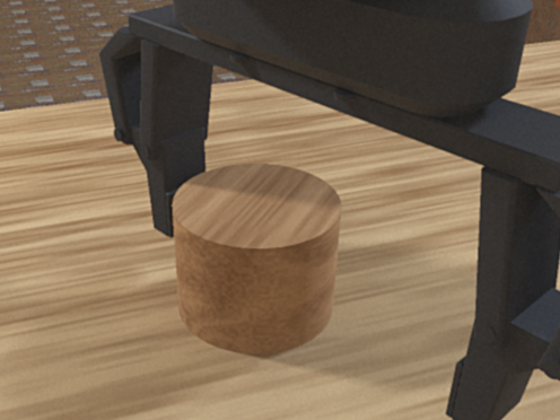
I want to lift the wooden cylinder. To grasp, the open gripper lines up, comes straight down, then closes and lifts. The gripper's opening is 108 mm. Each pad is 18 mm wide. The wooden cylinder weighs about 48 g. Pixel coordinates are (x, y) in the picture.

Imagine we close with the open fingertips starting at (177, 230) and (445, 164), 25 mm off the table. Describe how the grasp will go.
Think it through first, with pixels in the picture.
Way in: a finger hits the wooden cylinder at (184, 207).
Answer: A finger hits the wooden cylinder on the way in.
